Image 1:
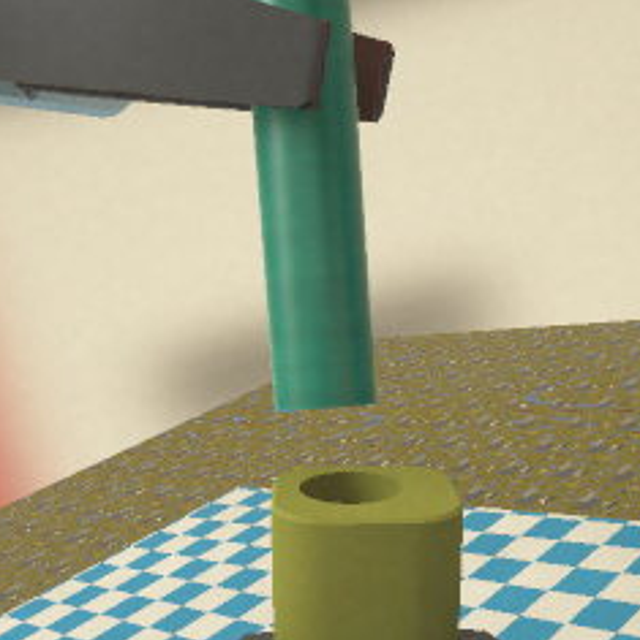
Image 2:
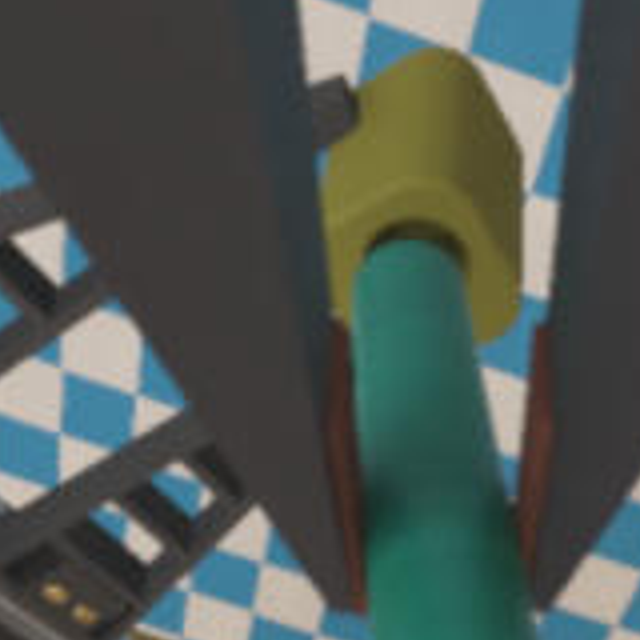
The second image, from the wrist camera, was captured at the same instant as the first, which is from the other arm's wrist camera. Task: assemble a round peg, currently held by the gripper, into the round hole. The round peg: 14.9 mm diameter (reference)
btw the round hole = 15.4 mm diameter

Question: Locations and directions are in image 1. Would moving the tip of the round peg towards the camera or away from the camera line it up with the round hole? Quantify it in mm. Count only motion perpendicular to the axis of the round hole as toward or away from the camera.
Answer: Towards, 1.8 mm
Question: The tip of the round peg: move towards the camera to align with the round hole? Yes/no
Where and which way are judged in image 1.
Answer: Yes
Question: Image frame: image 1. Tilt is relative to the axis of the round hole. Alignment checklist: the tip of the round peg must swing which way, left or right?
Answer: left
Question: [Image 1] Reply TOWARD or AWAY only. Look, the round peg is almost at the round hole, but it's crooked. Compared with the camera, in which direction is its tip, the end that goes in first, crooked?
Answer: TOWARD
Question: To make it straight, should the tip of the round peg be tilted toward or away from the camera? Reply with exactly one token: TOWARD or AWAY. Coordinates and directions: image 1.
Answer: AWAY
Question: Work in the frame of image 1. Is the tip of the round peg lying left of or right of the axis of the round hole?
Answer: Left
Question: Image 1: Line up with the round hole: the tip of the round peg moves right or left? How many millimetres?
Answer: Right, 3.7 mm
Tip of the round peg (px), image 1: (325, 406)
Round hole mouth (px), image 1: (350, 487)
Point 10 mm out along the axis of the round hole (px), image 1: (351, 421)
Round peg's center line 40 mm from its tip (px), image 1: (305, 125)
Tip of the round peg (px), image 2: (408, 297)
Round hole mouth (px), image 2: (417, 270)
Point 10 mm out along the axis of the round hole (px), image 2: (412, 315)
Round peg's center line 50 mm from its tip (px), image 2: (441, 541)
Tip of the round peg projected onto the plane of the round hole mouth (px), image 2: (414, 243)
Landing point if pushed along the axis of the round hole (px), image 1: (326, 483)
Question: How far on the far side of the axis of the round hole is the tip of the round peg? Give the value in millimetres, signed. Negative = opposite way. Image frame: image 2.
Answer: -4.0
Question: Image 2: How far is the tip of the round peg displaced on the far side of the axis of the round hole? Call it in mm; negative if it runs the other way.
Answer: -4.0
